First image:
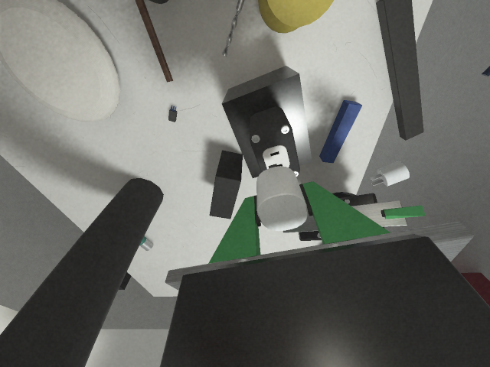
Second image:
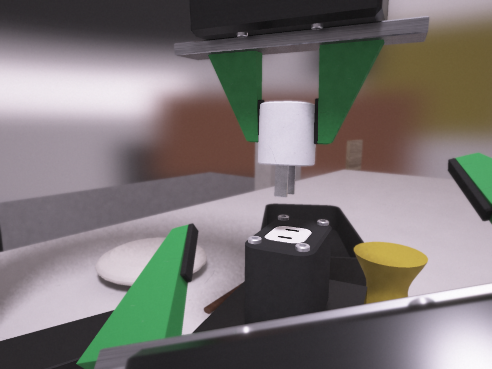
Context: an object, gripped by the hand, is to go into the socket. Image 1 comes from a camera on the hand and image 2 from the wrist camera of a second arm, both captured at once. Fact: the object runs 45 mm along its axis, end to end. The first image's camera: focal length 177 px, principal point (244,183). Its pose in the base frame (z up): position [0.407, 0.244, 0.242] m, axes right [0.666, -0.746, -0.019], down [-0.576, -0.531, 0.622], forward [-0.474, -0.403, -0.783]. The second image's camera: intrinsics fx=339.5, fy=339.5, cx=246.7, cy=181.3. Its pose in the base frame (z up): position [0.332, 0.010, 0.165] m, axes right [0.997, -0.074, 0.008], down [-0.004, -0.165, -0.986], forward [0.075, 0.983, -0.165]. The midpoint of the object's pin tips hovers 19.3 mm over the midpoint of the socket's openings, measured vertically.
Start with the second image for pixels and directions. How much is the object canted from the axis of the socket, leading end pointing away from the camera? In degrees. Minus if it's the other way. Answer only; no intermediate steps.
-4
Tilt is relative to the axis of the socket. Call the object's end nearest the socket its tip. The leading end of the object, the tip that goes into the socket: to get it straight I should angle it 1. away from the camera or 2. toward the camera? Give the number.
1
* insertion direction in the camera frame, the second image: [-0.01, 0.99, 0.16]
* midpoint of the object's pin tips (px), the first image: (274,172)
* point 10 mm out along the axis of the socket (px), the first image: (278,166)
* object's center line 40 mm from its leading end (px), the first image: (281,208)
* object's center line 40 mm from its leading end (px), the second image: (288,115)
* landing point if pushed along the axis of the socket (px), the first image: (272,159)
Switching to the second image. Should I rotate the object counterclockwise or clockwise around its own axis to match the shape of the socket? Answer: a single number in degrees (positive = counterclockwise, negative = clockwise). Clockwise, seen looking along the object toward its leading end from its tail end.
0
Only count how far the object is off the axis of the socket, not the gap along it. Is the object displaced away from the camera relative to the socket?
Yes
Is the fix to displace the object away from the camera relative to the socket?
No
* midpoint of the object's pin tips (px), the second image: (284,195)
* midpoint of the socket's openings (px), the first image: (276,160)
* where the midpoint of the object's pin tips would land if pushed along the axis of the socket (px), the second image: (283,231)
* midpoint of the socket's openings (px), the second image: (288,233)
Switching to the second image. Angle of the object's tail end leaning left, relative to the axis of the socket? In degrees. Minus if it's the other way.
-1
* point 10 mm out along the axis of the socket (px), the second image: (289,214)
